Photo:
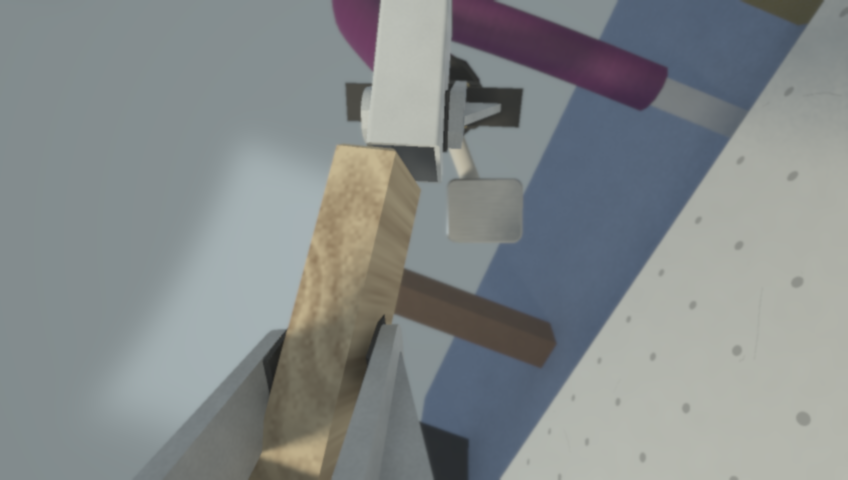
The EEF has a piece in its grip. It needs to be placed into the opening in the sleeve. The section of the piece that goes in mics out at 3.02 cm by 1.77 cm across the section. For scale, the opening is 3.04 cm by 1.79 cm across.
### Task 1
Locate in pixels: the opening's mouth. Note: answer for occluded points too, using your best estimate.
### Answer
(408, 165)

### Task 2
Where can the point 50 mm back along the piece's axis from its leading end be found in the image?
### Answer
(345, 326)

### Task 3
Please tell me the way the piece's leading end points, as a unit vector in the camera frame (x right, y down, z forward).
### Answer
[0.20, -0.96, 0.18]

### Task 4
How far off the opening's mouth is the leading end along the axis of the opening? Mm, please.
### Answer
1.6 mm

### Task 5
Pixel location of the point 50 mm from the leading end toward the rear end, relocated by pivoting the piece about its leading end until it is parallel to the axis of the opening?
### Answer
(368, 329)

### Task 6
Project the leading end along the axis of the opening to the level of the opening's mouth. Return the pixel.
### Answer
(384, 161)

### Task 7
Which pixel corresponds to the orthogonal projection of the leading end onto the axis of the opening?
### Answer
(408, 170)

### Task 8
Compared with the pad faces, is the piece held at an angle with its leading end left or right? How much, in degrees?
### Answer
Right, 14.2 degrees

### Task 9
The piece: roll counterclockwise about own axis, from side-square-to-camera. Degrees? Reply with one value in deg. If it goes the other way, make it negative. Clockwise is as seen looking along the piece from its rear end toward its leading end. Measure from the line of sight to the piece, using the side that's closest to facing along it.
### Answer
23.5

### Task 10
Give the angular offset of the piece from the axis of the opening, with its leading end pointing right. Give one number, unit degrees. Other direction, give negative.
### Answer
7.8

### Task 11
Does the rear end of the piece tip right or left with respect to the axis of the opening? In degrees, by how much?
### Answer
Left, 7.8 degrees

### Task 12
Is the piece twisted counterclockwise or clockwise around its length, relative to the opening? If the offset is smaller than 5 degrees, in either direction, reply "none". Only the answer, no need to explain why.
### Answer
Counterclockwise

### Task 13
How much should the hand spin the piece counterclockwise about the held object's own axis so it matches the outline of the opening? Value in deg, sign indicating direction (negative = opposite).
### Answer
-9.1

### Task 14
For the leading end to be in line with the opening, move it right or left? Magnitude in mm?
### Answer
Right, 7.6 mm

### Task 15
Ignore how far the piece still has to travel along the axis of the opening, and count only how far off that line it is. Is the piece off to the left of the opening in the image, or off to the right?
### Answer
It's off to the left.

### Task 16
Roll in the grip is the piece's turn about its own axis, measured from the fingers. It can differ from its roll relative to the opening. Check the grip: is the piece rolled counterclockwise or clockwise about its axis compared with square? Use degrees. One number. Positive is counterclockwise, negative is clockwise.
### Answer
8.9
